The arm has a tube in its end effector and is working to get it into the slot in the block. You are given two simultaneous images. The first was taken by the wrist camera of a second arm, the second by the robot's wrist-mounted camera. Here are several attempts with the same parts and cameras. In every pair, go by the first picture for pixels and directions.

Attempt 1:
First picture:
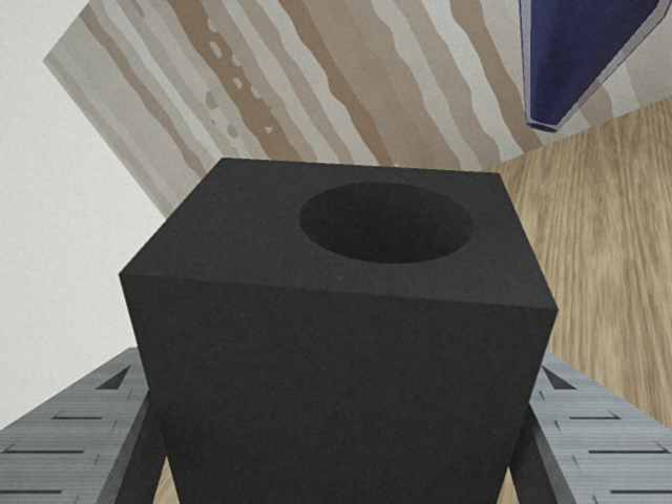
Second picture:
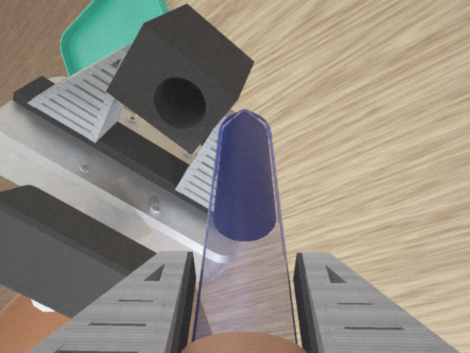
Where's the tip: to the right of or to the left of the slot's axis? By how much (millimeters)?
15.4 mm right
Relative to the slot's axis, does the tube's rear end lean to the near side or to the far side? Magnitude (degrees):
3.8° to the far side
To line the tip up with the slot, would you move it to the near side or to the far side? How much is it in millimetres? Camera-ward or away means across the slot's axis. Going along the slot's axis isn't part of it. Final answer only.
17.6 mm to the near side
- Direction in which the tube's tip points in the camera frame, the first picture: [-0.16, 0.85, 0.50]

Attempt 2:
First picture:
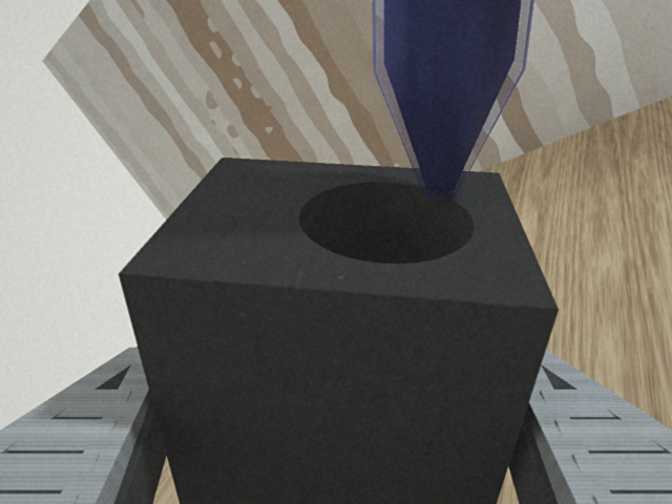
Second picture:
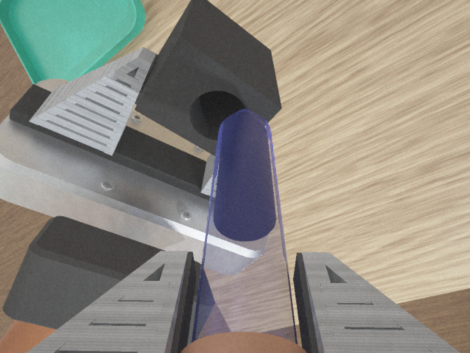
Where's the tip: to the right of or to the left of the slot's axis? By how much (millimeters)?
5.7 mm right
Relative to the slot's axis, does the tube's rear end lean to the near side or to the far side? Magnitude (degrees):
3.1° to the far side
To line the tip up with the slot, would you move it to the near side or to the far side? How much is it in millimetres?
6.4 mm to the near side
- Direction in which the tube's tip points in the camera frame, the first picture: [0.05, 0.88, 0.47]

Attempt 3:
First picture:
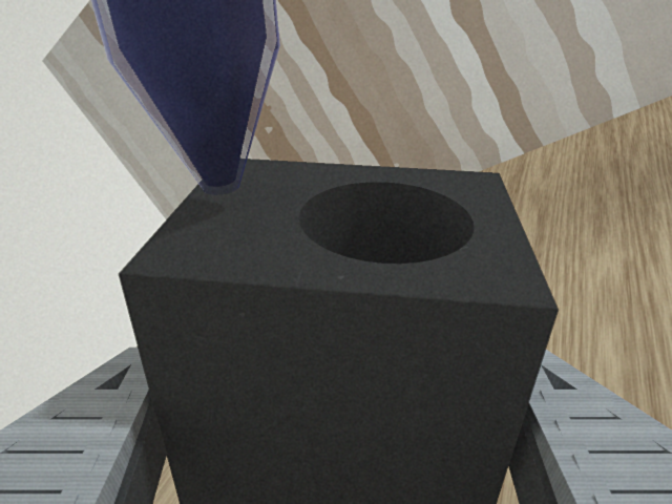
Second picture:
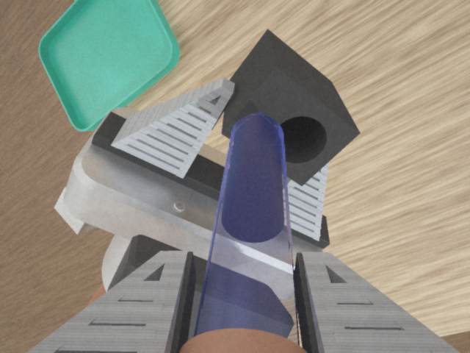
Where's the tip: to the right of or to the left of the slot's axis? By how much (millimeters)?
17.3 mm left
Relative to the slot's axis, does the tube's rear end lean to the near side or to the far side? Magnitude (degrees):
0.9° to the near side
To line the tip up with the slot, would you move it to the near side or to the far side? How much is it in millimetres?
2.6 mm to the near side
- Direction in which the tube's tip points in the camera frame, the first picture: [0.04, 0.84, 0.54]

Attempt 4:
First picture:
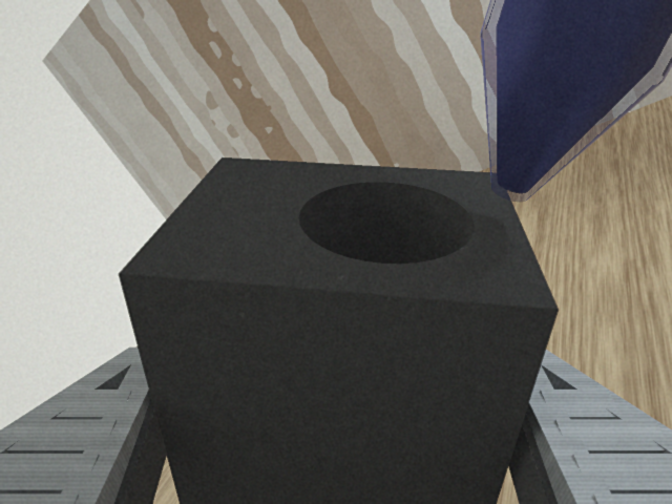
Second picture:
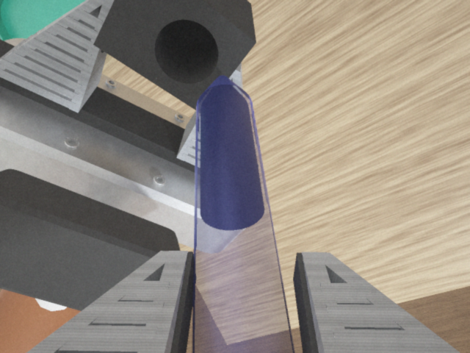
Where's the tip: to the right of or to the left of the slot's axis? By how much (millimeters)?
12.2 mm right
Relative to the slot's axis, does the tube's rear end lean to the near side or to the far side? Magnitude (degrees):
3.3° to the near side
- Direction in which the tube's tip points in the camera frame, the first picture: [-0.15, 0.79, 0.60]

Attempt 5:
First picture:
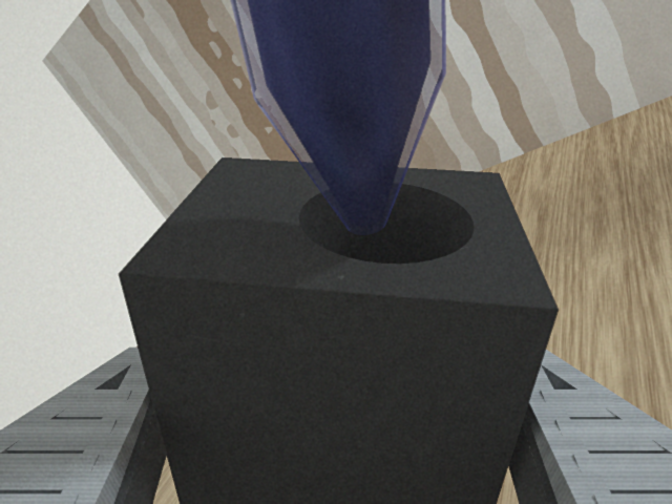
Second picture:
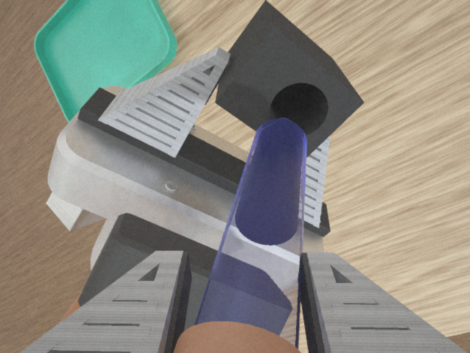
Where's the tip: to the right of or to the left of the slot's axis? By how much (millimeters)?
1.9 mm left
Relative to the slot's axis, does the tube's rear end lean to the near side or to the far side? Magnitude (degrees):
4.9° to the near side
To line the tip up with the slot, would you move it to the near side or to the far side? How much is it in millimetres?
5.4 mm to the far side
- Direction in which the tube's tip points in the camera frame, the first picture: [0.14, 0.80, 0.58]

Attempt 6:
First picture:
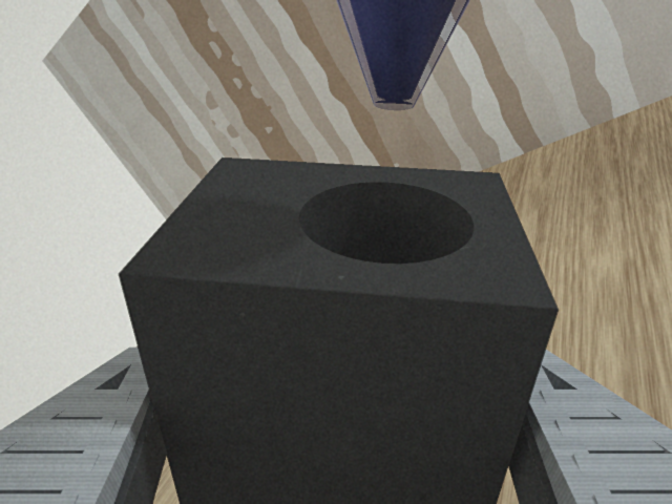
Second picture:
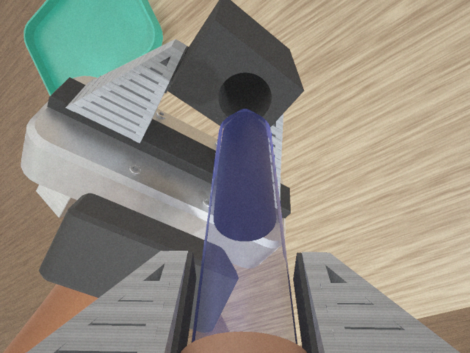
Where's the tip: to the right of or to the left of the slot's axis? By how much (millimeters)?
0.0 mm
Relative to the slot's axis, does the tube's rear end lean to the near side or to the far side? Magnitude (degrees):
0.0°
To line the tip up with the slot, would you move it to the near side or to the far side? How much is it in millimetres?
0.0 mm
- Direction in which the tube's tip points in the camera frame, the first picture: [-0.01, 0.85, 0.52]
